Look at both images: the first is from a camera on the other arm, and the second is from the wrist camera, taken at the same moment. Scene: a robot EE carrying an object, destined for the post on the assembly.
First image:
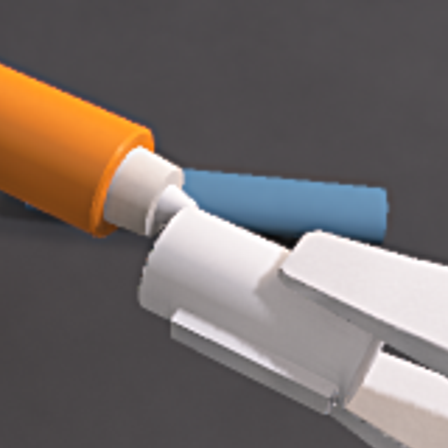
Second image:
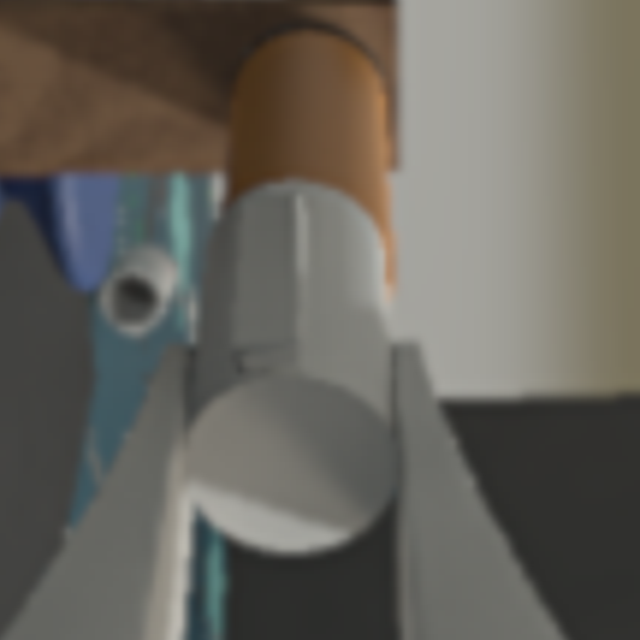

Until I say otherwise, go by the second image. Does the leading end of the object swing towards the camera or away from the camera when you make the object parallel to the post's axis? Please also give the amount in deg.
0.0 degrees
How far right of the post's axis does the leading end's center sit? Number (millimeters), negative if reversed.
-1.0
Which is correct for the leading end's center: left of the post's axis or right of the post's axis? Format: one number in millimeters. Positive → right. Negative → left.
-1.0
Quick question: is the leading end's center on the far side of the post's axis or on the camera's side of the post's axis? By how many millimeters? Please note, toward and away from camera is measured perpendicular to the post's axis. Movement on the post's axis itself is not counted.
Camera's side, 9.4 mm
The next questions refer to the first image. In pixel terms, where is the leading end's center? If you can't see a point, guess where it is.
(166, 256)
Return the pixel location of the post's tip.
(191, 215)
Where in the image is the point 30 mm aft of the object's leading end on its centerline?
(345, 341)
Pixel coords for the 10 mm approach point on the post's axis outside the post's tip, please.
(247, 241)
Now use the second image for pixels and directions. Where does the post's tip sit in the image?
(302, 338)
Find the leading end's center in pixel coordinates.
(294, 260)
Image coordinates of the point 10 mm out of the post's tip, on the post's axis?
(301, 393)
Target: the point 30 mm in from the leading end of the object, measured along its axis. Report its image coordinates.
(291, 436)
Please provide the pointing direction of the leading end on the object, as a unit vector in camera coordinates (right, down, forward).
[-0.03, -0.34, 0.94]
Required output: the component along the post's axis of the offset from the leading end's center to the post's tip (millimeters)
1.1 mm
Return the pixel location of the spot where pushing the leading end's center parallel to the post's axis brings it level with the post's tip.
(294, 254)
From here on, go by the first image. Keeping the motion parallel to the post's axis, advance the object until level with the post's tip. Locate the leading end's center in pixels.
(160, 253)
